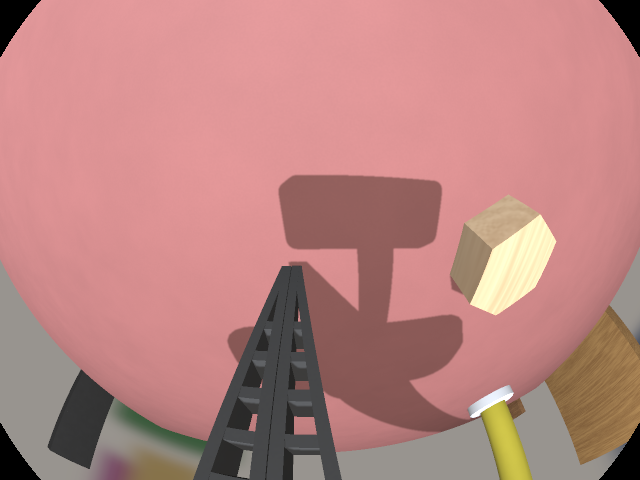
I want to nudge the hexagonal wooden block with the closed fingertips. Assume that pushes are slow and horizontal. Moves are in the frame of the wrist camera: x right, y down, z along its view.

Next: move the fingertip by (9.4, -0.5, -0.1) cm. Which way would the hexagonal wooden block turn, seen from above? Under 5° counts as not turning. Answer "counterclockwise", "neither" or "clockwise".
neither

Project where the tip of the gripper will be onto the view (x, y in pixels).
(497, 255)
